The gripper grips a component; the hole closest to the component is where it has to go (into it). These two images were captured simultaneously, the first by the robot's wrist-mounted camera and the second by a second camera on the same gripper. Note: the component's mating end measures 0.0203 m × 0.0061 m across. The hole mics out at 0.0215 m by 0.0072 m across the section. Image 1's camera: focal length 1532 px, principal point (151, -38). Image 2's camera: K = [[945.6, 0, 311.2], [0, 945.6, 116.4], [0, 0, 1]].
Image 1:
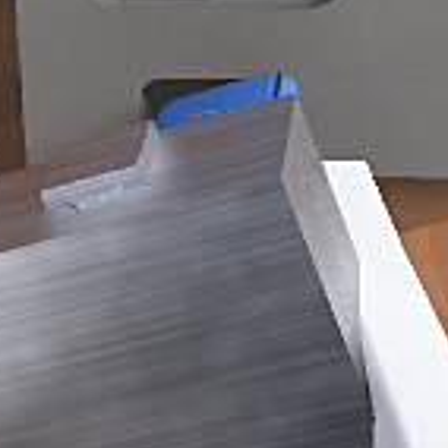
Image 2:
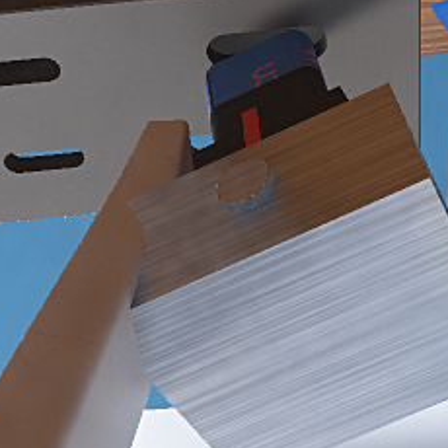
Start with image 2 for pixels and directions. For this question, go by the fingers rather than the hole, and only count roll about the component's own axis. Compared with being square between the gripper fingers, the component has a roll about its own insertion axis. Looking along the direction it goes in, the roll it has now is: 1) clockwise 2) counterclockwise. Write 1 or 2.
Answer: 2

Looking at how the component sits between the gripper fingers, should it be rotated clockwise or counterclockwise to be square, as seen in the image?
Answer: Clockwise

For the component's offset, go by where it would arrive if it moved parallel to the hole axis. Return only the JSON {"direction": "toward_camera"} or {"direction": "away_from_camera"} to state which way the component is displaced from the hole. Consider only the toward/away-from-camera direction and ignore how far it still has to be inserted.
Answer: {"direction": "away_from_camera"}

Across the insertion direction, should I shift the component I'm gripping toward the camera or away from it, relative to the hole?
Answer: I should shift it toward the camera.

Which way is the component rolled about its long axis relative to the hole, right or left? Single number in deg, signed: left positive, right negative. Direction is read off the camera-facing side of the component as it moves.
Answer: 19

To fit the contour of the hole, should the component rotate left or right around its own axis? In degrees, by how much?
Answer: right, 19 degrees

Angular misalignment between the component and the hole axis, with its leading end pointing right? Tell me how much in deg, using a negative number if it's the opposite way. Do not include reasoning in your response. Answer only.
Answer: -5

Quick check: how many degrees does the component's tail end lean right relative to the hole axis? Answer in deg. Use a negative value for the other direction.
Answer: 5

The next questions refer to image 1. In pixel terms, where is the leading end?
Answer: (228, 104)

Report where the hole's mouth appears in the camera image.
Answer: (214, 102)

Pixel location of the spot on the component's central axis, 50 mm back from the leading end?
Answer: (175, 305)

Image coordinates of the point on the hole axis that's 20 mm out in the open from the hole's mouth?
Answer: (210, 170)

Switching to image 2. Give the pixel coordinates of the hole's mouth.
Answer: (267, 47)

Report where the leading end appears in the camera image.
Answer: (257, 59)

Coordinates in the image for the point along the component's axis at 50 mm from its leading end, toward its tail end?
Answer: (304, 258)

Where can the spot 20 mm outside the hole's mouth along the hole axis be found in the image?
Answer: (272, 114)

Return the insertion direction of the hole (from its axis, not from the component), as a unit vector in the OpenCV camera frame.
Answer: [-0.08, -0.59, 0.80]

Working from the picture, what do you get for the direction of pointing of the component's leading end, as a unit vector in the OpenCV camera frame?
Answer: [-0.17, -0.58, 0.80]

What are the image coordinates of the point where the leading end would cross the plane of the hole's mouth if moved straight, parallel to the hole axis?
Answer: (256, 52)

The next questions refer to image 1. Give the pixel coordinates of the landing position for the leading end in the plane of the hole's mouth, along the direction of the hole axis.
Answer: (228, 96)

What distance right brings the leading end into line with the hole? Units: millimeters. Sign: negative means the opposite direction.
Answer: -1.9

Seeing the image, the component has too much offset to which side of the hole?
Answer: The right
